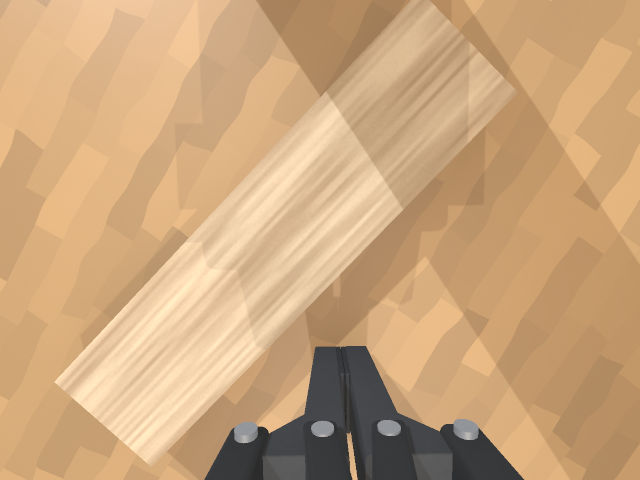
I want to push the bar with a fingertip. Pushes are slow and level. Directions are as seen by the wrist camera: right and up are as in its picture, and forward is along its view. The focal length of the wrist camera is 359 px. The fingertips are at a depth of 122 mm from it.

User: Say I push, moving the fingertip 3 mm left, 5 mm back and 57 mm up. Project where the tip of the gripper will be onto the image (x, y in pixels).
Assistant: [332, 203]

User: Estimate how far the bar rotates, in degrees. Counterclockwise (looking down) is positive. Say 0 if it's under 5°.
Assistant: 16
